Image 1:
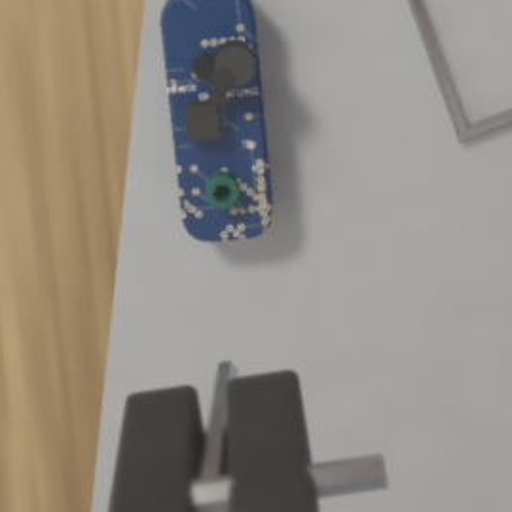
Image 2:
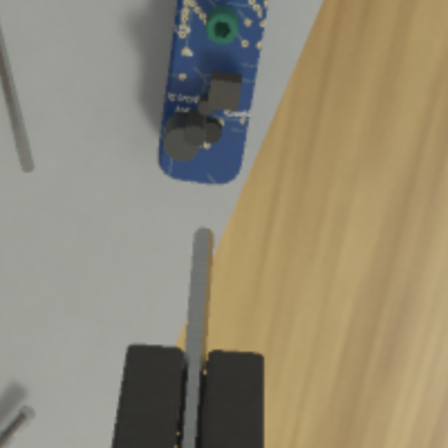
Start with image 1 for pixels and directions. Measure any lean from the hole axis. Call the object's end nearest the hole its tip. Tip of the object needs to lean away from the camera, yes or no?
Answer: No
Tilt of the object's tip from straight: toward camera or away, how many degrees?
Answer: Away, 11°
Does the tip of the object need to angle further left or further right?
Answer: Further left
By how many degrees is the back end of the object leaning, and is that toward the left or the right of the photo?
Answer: 2°, toward the left.
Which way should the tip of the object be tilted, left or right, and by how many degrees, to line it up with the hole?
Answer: Left, 2 degrees
